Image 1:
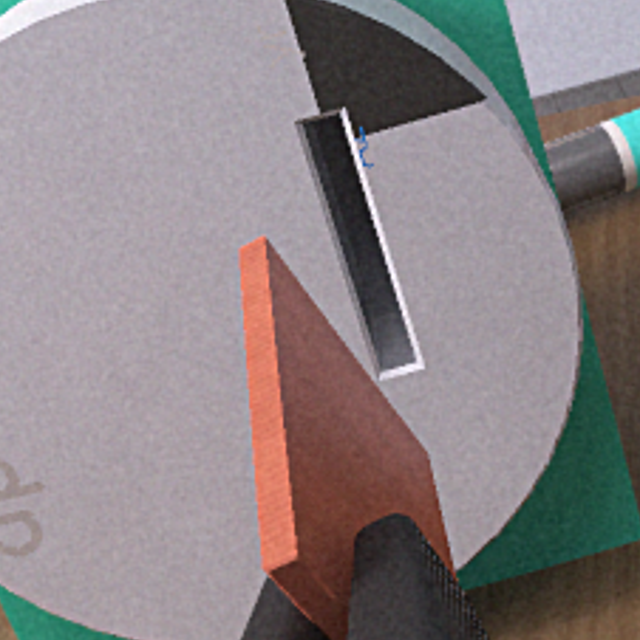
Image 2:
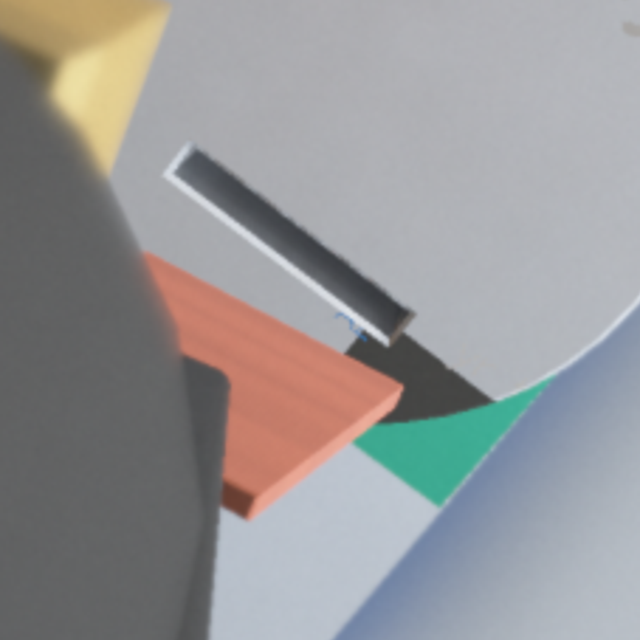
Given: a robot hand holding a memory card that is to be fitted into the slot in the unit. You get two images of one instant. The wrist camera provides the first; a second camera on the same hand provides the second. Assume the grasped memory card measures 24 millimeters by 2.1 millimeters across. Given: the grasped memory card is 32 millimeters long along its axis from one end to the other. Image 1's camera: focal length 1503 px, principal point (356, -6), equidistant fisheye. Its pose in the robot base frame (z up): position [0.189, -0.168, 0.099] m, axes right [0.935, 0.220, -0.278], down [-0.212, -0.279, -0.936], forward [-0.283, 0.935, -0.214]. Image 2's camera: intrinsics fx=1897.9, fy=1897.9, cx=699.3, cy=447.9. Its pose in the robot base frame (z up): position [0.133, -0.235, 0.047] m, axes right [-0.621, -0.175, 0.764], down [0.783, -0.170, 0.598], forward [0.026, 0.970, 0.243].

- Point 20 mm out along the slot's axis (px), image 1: (373, 345)
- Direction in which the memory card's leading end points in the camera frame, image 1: [-0.10, -0.38, 0.92]
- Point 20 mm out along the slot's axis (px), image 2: (244, 310)
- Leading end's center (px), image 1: (338, 355)
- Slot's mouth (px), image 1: (361, 249)
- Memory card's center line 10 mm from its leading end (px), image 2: (223, 354)
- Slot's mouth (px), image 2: (291, 245)
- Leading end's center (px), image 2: (271, 328)

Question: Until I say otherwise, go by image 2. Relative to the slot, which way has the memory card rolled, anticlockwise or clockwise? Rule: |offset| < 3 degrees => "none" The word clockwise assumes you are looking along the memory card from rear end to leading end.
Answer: Anticlockwise

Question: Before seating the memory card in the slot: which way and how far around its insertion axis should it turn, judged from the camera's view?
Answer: clockwise 14°

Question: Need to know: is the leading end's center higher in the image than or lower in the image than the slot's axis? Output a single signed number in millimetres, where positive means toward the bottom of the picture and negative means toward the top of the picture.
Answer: 0

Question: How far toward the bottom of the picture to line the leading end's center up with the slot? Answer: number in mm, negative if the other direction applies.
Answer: 0
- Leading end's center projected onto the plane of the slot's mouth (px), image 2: (327, 244)
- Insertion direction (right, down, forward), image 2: [0.00, -0.38, 0.93]

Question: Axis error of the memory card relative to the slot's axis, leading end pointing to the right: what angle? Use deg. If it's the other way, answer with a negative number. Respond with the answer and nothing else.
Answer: +9

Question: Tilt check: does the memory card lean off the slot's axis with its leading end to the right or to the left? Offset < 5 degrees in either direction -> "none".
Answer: Right
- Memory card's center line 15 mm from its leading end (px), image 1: (359, 490)
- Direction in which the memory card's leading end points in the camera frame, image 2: [0.15, -0.26, 0.95]
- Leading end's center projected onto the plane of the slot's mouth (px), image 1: (329, 231)
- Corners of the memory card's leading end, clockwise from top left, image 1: (238, 247), (264, 233), (427, 451), (404, 463)

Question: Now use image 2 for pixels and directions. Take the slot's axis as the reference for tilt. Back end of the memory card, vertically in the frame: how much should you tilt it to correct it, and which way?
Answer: 7°, down

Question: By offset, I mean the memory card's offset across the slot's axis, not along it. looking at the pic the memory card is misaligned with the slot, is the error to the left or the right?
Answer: to the right

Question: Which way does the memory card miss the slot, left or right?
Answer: right
